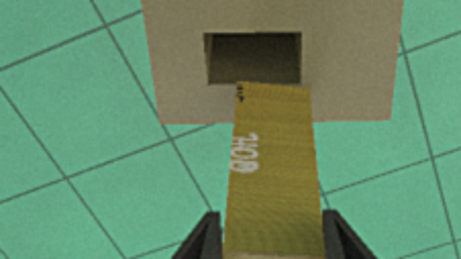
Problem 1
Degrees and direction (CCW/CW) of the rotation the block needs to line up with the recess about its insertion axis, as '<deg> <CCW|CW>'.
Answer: 6 CCW
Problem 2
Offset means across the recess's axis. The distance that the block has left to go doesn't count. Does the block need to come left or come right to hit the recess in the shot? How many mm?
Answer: Left, 4.7 mm
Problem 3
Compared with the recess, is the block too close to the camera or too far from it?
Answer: Too far
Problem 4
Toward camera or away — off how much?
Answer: 10.8 mm away from the camera.
